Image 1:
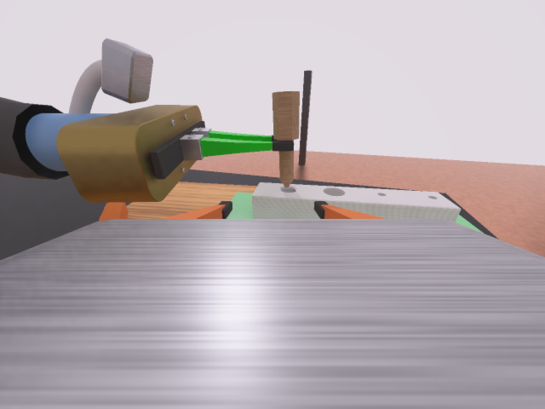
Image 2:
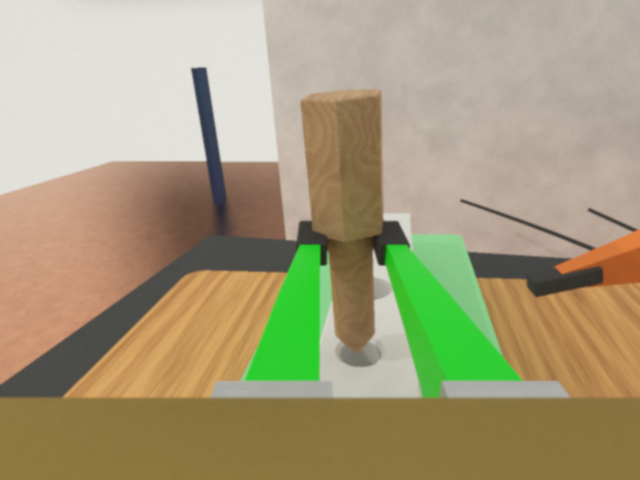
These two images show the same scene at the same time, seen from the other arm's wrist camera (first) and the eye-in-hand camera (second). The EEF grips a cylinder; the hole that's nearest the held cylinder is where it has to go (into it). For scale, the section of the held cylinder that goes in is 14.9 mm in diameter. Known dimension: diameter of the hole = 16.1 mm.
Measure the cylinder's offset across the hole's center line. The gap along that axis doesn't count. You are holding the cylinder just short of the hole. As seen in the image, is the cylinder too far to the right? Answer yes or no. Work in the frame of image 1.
No
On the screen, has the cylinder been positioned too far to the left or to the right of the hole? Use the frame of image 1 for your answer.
It has been positioned too far to the left.
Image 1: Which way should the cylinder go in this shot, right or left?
It should go right.
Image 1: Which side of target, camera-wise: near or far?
Far.
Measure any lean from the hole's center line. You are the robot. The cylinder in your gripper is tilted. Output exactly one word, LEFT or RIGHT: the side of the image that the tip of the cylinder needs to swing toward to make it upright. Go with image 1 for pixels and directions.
LEFT
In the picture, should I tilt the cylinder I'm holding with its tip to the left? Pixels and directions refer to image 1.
Yes
